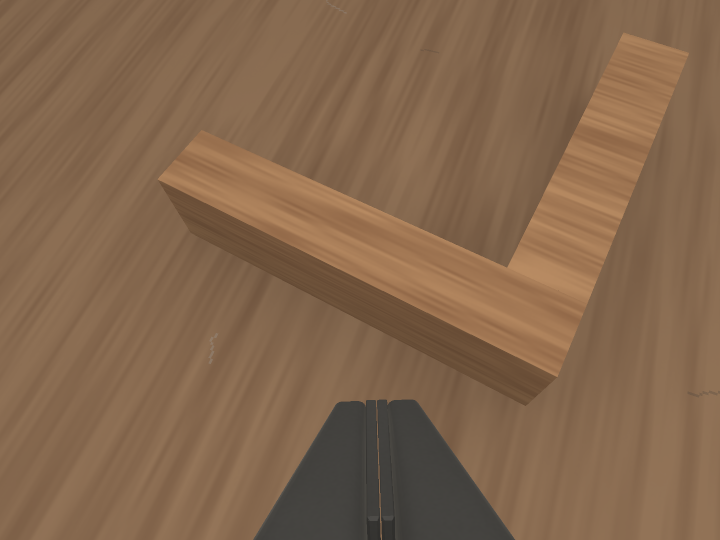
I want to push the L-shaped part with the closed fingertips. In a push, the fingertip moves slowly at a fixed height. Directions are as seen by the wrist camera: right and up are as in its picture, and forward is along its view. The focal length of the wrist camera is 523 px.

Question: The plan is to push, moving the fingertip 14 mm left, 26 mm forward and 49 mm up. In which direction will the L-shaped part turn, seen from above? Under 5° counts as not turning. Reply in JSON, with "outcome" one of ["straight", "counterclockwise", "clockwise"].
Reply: {"outcome": "clockwise"}

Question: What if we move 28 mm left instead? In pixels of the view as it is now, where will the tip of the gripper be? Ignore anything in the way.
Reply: (252, 419)

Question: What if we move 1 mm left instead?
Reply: (370, 419)

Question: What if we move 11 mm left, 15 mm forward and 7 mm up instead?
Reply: (332, 375)

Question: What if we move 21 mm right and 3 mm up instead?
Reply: (471, 405)
